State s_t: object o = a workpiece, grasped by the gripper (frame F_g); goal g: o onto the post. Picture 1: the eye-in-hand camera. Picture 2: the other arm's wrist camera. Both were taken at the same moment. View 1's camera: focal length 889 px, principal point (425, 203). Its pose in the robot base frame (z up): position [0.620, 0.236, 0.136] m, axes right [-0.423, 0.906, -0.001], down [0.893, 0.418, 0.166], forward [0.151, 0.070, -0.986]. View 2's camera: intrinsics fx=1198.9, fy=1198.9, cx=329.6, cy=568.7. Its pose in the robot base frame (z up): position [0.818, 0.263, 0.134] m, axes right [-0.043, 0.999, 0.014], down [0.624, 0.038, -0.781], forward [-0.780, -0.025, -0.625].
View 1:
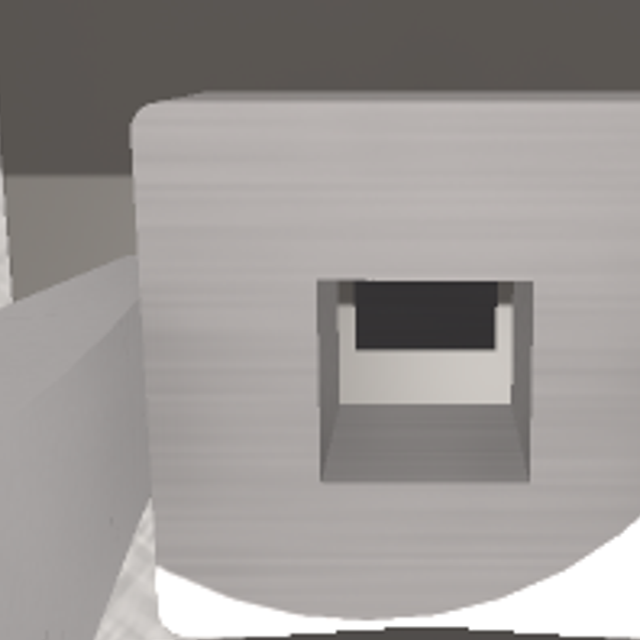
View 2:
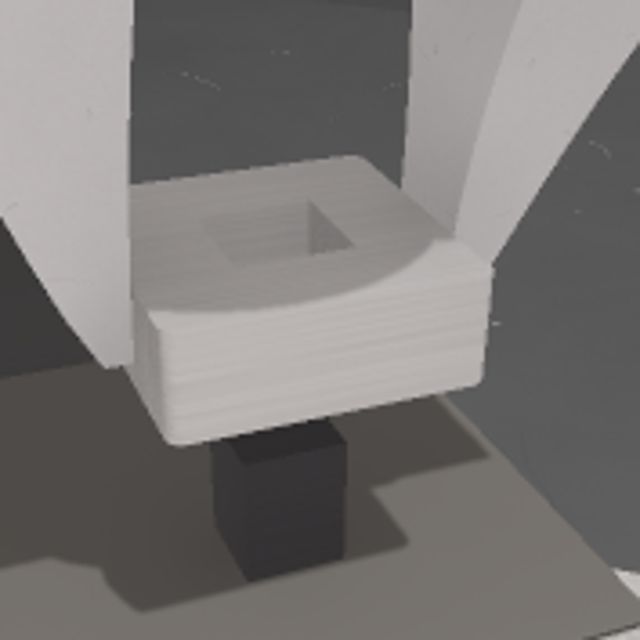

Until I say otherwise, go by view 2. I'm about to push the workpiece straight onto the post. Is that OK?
Yes. It's lined up and straight, so push it straight on.
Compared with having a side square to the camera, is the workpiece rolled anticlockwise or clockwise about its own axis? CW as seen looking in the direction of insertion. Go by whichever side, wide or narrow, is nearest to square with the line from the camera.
Anticlockwise
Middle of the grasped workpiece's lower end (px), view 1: (425, 322)
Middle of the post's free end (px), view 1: (425, 282)
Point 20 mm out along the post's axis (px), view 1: (425, 331)
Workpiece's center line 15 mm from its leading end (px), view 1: (425, 372)
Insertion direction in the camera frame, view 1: [0.00, -0.17, 0.99]
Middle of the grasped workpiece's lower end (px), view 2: (275, 338)
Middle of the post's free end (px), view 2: (276, 426)
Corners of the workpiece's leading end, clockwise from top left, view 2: (84, 296), (355, 252), (487, 384), (169, 450)
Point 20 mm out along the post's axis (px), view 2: (274, 317)
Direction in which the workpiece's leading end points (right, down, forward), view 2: [-0.02, 0.78, 0.63]
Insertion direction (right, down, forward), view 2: [-0.01, 0.78, 0.62]
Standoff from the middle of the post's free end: 16.5 mm
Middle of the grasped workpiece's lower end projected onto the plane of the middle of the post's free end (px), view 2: (276, 426)
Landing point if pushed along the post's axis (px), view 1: (425, 283)
